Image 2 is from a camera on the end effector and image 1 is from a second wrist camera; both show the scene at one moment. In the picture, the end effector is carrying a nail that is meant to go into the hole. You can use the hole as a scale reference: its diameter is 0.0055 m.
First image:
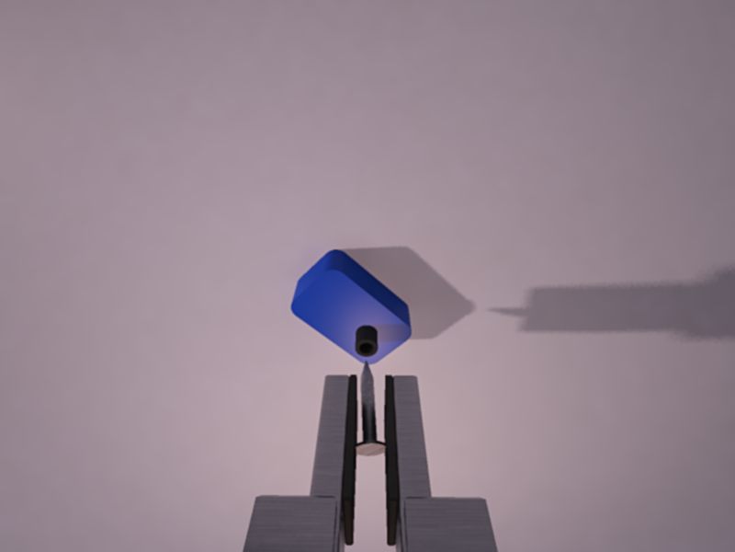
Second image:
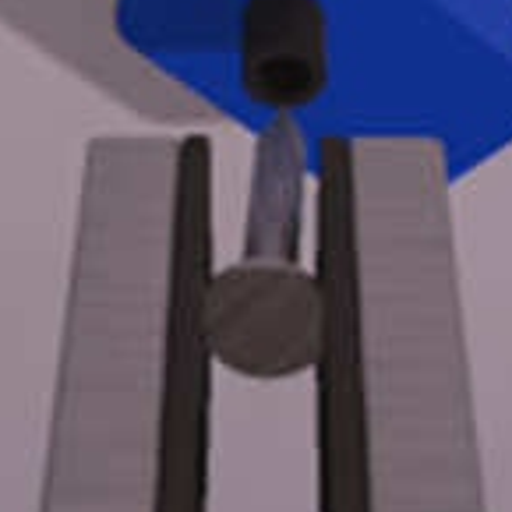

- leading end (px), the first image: (366, 361)
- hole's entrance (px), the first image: (366, 348)
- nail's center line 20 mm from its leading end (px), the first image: (368, 414)
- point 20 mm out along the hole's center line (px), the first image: (365, 390)
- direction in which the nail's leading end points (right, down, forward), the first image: [-0.04, -0.73, 0.68]
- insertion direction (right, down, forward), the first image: [0.01, -0.54, 0.84]
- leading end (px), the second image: (284, 109)
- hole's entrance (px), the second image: (283, 76)
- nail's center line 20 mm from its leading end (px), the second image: (272, 233)
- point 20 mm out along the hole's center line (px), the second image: (284, 238)
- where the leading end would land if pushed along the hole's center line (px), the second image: (283, 68)
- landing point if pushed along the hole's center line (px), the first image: (366, 350)
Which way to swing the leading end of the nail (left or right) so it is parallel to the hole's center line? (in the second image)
left
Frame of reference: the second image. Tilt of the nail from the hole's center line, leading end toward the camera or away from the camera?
away
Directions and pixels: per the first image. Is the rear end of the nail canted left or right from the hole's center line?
right
